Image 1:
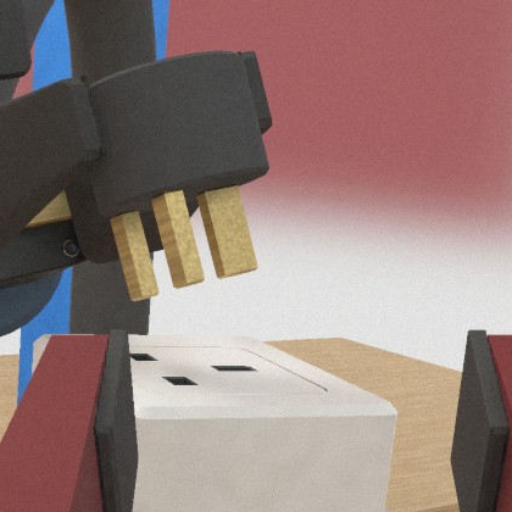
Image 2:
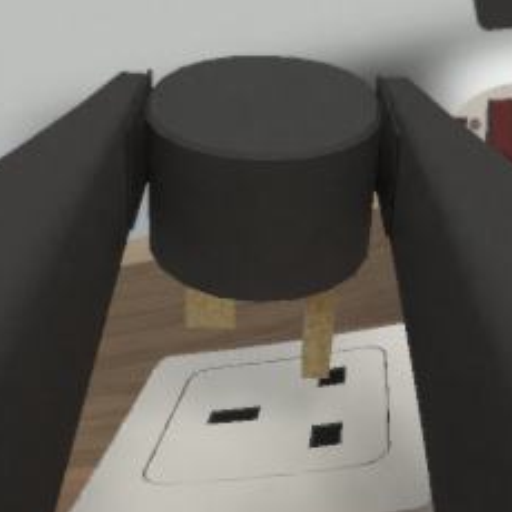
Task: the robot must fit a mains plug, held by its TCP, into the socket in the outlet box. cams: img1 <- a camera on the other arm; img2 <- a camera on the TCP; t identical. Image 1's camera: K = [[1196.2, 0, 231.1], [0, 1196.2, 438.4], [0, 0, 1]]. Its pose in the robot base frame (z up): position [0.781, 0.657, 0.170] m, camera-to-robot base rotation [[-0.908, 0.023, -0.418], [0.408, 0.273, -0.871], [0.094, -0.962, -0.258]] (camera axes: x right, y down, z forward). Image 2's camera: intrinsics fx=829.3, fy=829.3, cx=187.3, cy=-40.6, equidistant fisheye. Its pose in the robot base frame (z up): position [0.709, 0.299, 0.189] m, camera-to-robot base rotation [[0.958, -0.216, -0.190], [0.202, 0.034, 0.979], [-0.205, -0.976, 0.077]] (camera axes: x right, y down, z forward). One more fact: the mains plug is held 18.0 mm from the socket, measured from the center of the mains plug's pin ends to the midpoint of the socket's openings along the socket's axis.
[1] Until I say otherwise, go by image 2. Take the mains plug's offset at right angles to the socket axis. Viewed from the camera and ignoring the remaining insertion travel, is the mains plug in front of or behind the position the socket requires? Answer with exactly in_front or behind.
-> in_front
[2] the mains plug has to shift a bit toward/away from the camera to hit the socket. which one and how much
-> away, 1 mm
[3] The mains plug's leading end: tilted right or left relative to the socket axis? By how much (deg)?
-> Left, 11°
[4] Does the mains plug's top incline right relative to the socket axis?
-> Yes
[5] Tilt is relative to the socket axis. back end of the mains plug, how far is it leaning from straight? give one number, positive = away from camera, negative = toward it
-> -18°
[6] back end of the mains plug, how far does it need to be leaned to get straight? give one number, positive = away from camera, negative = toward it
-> +18°
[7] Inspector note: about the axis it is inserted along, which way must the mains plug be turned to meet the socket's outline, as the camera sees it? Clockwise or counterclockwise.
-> clockwise
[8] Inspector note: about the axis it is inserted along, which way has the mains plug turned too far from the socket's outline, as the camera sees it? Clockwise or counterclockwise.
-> counterclockwise
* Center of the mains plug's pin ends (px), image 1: (207, 282)
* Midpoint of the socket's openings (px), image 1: (202, 368)
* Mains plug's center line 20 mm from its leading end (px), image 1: (183, 187)
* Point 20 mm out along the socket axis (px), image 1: (210, 273)
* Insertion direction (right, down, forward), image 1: [-0.09, 0.96, 0.26]
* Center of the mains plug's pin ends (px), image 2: (255, 324)
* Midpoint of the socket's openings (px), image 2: (275, 410)
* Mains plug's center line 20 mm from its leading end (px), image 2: (259, 225)
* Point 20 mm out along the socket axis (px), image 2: (254, 310)
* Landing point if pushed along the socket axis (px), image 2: (275, 414)
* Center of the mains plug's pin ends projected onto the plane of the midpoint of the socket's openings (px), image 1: (199, 367)
